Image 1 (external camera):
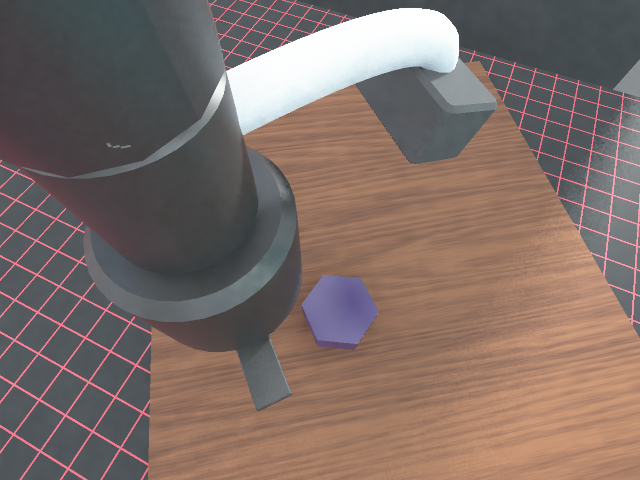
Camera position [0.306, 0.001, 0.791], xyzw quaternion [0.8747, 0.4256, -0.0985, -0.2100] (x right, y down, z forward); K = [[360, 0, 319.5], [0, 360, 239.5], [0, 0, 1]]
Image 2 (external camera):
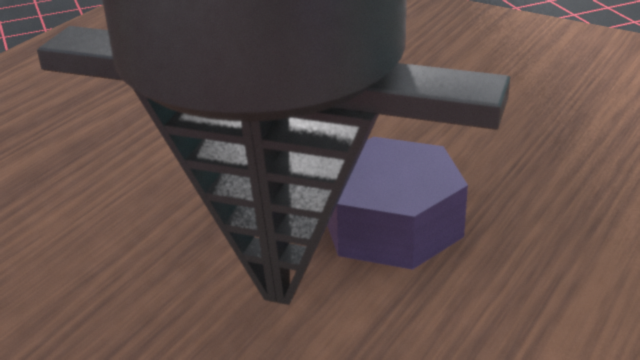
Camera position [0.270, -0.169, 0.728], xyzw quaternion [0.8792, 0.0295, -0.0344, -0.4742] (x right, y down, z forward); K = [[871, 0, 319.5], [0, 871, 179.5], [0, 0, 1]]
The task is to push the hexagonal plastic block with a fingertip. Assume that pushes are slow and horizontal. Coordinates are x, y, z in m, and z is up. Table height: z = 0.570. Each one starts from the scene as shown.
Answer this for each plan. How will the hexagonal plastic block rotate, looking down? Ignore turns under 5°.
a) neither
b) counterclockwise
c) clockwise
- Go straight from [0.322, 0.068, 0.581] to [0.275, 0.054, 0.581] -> b
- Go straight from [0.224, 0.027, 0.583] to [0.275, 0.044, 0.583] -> b
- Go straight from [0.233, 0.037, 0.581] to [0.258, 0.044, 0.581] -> a
